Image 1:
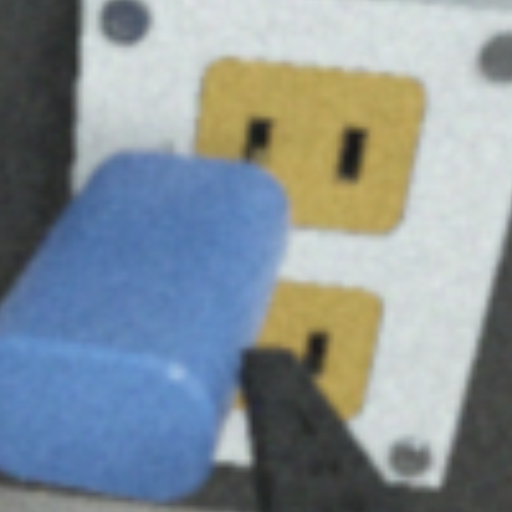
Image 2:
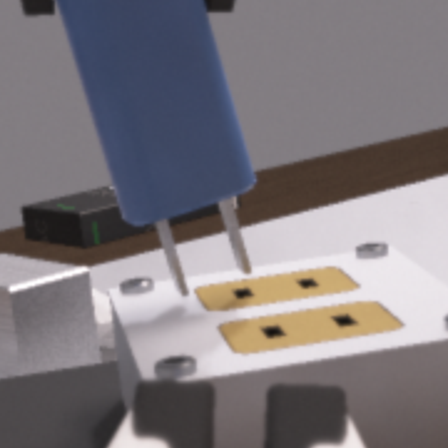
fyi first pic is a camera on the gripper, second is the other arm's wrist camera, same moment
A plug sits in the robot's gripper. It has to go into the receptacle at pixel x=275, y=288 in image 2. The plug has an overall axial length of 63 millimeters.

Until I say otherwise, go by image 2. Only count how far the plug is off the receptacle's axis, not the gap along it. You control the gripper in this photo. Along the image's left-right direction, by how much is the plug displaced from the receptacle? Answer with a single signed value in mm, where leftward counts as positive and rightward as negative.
+11.4 mm
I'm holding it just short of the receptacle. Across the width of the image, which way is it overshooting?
To the left.
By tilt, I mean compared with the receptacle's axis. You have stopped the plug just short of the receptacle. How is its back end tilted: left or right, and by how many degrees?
Left, 9°
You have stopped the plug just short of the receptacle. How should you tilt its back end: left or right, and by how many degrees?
Right, 9°
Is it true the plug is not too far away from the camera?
Yes
